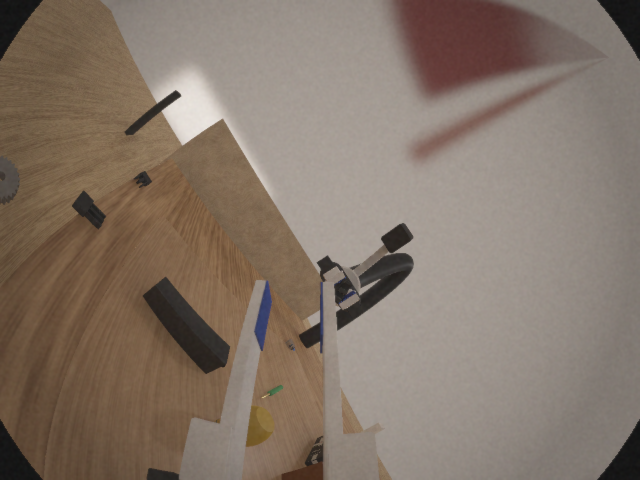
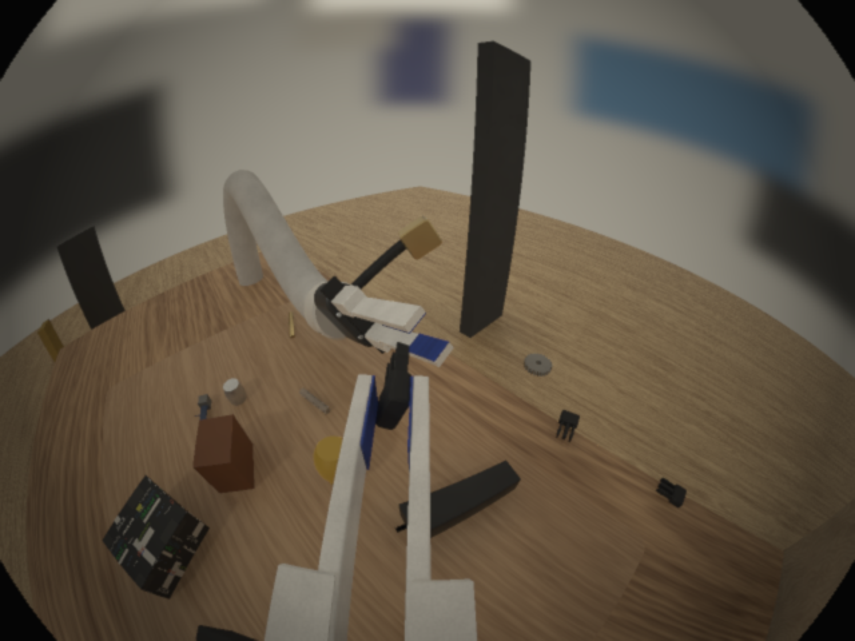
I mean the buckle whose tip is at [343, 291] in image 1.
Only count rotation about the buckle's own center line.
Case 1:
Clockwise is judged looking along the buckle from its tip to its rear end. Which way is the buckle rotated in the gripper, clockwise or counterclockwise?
Counterclockwise
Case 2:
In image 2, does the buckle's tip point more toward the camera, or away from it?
Away
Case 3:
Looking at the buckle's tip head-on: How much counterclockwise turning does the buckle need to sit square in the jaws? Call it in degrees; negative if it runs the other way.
-21.5
